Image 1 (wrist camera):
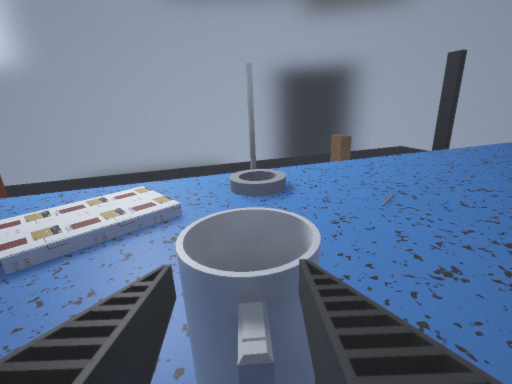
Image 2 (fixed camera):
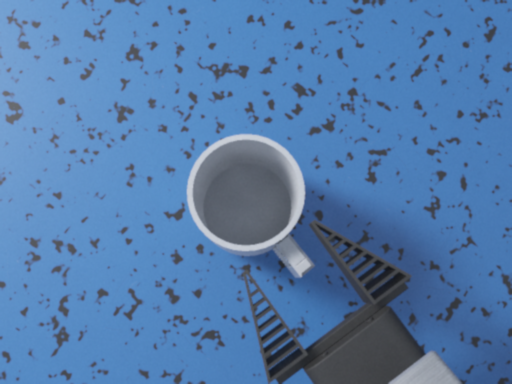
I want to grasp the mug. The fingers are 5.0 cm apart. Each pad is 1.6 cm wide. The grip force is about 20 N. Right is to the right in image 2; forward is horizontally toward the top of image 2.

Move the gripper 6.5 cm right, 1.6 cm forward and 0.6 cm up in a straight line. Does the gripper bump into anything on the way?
No.
